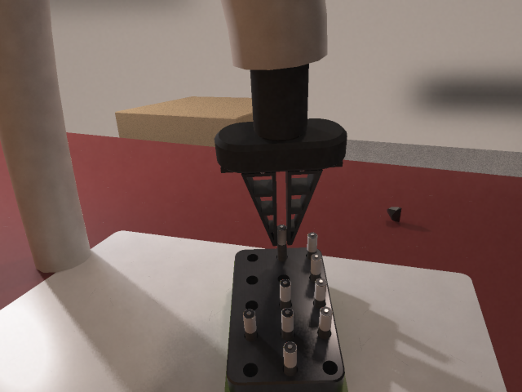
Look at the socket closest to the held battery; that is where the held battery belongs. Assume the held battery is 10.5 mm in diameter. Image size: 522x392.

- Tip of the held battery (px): (282, 258)
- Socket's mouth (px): (282, 256)
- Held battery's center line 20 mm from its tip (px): (281, 244)
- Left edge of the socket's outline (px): (276, 256)
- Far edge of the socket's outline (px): (282, 252)
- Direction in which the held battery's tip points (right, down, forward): [0.04, 0.82, 0.57]
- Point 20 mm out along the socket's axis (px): (281, 243)
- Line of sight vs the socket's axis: 46.0°
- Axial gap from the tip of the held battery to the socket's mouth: 0 mm
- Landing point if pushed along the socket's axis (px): (282, 258)
